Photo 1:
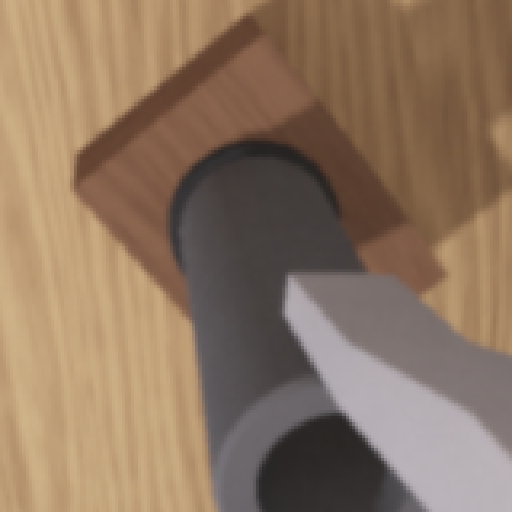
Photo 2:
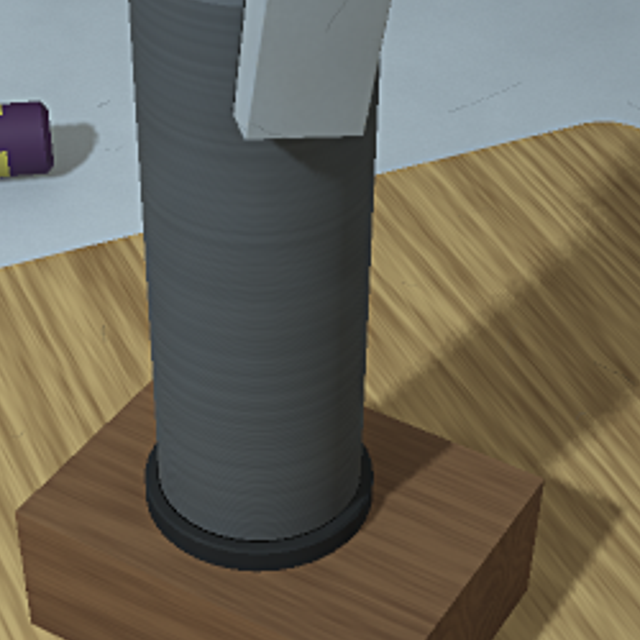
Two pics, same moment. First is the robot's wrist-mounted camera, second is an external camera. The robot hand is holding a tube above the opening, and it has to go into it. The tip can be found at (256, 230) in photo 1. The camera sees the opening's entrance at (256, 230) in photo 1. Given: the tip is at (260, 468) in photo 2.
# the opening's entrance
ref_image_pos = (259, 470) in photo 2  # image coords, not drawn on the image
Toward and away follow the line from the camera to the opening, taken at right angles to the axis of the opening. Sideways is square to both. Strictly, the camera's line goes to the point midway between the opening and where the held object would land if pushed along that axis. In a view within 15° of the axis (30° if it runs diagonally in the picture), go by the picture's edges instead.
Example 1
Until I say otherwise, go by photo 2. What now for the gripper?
It's lined up and straight, so slide it straight in.
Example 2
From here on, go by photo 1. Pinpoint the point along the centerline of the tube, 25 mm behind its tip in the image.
(274, 284)
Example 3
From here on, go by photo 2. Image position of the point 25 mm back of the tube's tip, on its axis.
(258, 335)
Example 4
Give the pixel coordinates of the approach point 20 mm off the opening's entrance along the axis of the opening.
(258, 365)
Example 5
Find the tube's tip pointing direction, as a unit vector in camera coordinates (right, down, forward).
[-0.02, 0.71, 0.71]
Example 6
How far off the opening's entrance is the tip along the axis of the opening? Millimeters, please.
0.2 mm
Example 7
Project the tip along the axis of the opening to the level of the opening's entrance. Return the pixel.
(260, 470)
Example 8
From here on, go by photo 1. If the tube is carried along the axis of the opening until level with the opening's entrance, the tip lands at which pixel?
(256, 230)
